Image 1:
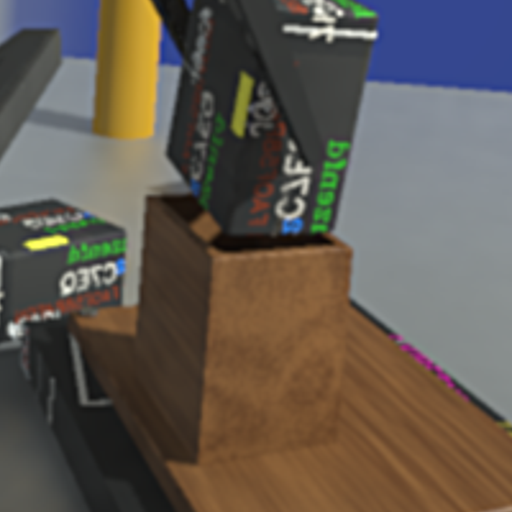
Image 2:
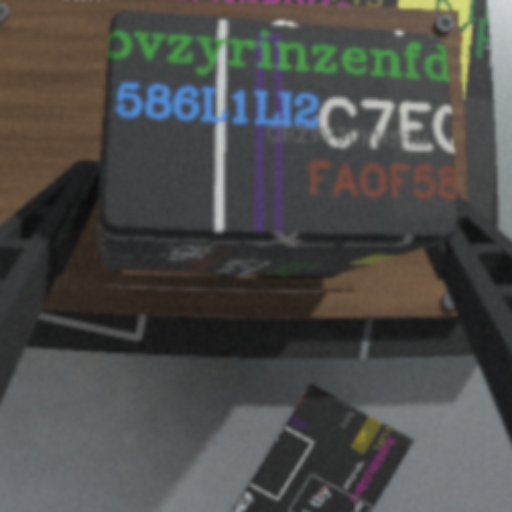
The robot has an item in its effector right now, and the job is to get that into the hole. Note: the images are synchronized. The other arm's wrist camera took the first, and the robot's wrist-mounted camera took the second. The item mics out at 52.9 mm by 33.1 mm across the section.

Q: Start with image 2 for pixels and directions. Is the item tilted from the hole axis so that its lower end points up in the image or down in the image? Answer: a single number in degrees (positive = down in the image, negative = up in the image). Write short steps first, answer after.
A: Lower end at [225, 198]
50 mm back along its center line: [271, 143]
If it were straight, that would be at [222, 158]
The difference has a component of 16.3 px up in the image
At about 6.26 px/mm, that's 16.3 / 6.26 = 2.6 mm
Its tail end leans asin(2.6 / 50) = 3° that way, so its lower end points down in the image
So: 3
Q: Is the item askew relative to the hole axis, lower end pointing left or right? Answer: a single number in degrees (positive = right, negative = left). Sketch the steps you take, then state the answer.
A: Lower end at [225, 198]
50 mm back along its center line: [271, 143]
If it were straight, that would be at [222, 158]
The difference has a component of 49.3 px right
At about 6.37 px/mm, that's 49.3 / 6.37 = 7.7 mm
Its tail end leans asin(7.7 / 50) = 9° that way, so its lower end points left
So: -9
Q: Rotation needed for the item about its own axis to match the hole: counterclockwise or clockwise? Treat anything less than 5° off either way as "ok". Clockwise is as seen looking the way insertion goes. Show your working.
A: Across its lower end, its midline runs from [108, 193] to [338, 202]
Matched to the hole, that would run from [108, 191] to [338, 203]
So it's rolled about 1° counterclockwise
So: ok
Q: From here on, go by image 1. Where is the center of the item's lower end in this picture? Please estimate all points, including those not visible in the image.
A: [245, 193]
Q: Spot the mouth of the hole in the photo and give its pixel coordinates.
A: [243, 219]
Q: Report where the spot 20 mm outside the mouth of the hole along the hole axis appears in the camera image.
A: [248, 149]
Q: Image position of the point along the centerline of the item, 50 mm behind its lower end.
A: [278, 23]
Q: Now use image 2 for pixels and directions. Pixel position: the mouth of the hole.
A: [226, 202]
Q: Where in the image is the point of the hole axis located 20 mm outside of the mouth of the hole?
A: [225, 190]
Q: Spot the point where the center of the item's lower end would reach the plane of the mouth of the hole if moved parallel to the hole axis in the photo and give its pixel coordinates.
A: [226, 202]
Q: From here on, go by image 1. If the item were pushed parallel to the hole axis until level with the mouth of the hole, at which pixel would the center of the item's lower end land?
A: [243, 219]
